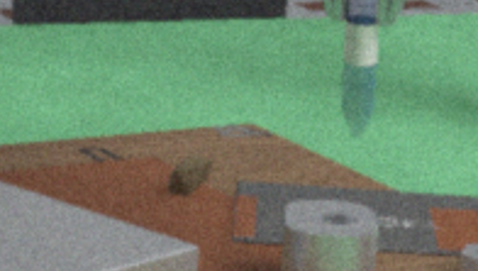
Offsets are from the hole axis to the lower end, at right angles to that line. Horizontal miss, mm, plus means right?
3.6 mm
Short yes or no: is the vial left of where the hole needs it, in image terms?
No
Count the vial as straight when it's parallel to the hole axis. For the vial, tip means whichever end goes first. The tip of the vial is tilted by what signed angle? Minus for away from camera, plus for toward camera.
-9°
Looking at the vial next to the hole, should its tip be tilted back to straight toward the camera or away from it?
Its tip should be tilted back toward the camera.
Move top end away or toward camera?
away
